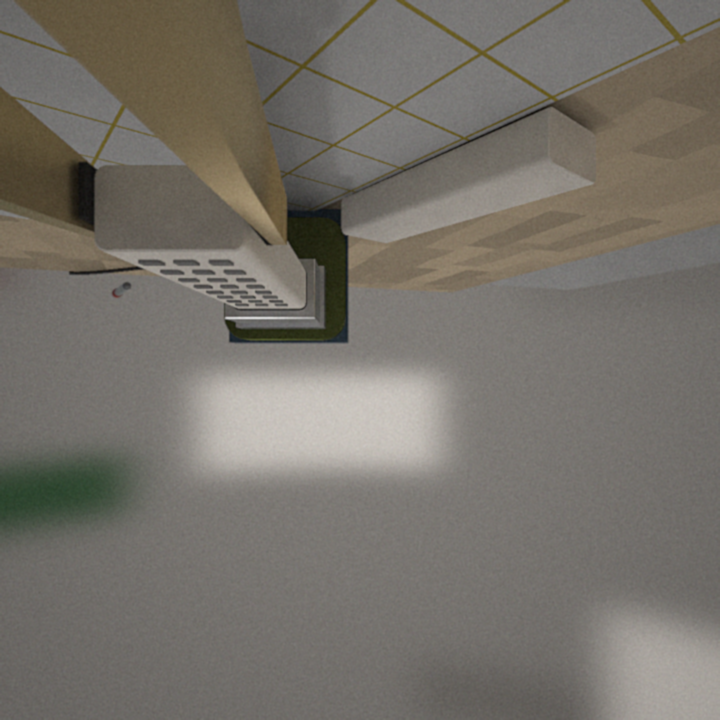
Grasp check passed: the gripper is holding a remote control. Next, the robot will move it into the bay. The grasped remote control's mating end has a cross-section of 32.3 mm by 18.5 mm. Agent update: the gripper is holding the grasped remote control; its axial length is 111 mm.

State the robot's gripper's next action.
It's lined up and straight, so slide it straight in.
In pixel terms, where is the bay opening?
(269, 288)
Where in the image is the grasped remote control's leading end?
(269, 287)
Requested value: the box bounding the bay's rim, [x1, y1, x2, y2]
[232, 266, 306, 310]
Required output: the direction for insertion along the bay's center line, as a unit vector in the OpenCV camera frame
[0.00, 0.00, 1.00]
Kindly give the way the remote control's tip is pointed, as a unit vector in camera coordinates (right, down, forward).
[0.00, 0.00, 1.00]
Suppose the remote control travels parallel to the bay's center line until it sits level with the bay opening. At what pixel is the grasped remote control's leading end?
(269, 287)
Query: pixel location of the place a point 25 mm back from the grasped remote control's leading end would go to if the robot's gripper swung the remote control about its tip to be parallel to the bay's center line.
(257, 278)
